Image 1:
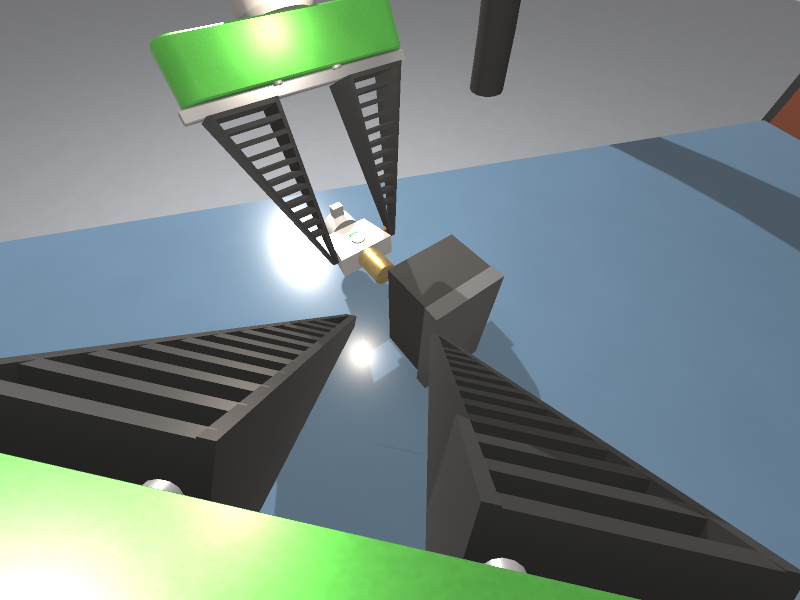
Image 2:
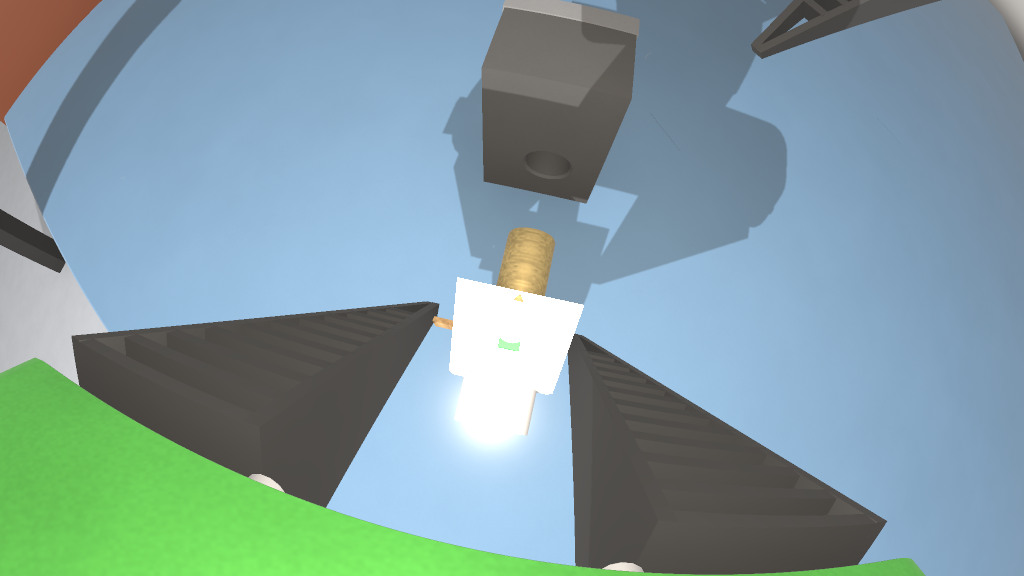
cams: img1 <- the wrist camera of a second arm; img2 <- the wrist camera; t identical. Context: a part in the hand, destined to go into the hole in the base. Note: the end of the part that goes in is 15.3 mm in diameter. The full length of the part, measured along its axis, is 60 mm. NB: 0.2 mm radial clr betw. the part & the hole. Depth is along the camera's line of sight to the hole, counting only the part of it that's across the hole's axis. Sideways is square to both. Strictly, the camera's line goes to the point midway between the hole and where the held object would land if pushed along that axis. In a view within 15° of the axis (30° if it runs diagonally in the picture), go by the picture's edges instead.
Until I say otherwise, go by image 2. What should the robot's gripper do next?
It's lined up and straight, so slide it straight in.

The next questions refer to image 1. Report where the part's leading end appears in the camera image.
(386, 274)

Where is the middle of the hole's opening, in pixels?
(413, 303)

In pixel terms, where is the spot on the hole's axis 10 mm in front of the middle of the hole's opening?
(403, 292)

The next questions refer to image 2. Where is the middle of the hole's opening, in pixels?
(547, 165)

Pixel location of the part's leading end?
(532, 237)

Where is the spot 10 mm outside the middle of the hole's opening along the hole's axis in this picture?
(542, 190)

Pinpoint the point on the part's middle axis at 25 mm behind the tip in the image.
(515, 312)

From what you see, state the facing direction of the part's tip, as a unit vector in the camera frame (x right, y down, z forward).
[0.21, -0.94, 0.27]

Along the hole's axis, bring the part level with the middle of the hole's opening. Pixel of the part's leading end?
(547, 165)

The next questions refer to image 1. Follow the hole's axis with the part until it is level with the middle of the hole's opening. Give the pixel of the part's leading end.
(413, 303)
